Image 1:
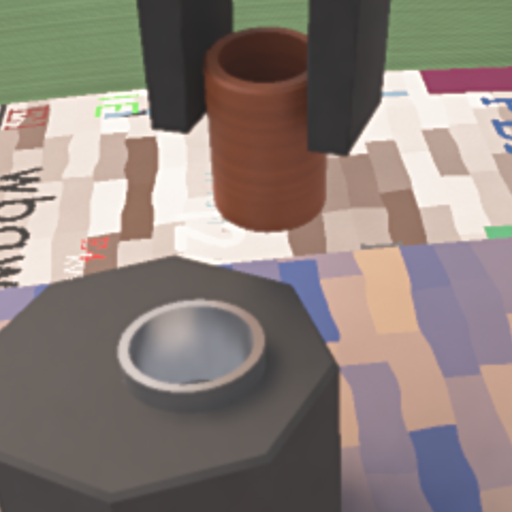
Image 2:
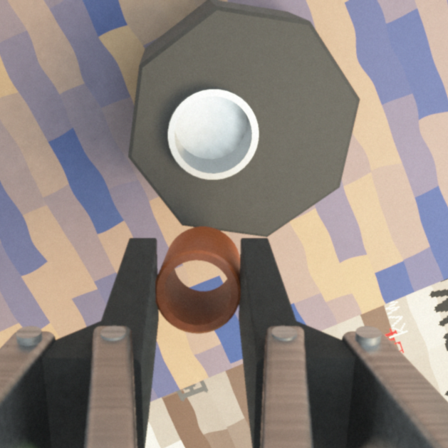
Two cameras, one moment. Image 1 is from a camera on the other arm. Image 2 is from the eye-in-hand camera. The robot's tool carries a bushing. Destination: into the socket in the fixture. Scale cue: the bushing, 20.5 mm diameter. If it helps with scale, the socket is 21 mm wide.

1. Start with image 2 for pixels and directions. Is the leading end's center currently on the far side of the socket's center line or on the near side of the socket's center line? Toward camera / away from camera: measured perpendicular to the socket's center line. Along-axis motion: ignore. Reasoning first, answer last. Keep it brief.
Image 2: leading end at [202, 263], socket at [213, 135]
Image 1: leading end at [269, 195], socket at [190, 343]
Let g be the gap along the axis, d the offset away from image 2's camera, and s the offset to the right in image 2
s ≈ -7.6 mm
In image 2 it looks 32.9 mm out along the axis: 0.21 g + 0.97 d + 0.08 s = 32.9
In image 1 it looks 24.9 mm out along the axis: 0.79 g + 0.58 d + 0.19 s = 24.9
Solving: g = 9.5 mm, d = 32.5 mm
Answer: far side
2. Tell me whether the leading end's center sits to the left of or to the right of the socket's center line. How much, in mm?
7.6 mm left
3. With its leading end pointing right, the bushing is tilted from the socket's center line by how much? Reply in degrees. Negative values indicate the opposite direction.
3
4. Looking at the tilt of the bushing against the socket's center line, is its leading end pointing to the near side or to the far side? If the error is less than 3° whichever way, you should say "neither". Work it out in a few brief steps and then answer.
Leading end at [202, 263]
30 mm back along its center line: [197, 293]
If it were straight, that would be at [207, 309]
The difference has a component of 17.3 px to the near side
At about 3.85 px/mm, that's 17.3 / 3.85 = 4.5 mm
Its rear end leans asin(4.5 / 30) = 9° that way, so its leading end points to the far side
Answer: far side
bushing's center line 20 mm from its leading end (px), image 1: [267, 106]
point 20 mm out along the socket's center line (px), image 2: [217, 152]
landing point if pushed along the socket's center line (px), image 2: [201, 250]
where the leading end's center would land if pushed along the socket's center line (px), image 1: [272, 239]
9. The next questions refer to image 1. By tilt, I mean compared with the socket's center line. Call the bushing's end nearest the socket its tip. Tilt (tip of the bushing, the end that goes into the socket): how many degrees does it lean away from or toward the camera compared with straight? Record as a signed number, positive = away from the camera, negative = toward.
9°
